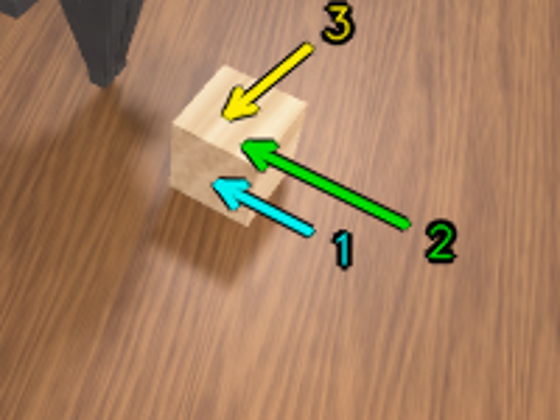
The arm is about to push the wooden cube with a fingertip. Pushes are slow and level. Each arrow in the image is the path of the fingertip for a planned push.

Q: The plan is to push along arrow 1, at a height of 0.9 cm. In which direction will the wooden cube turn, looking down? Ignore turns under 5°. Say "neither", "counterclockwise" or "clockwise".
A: clockwise
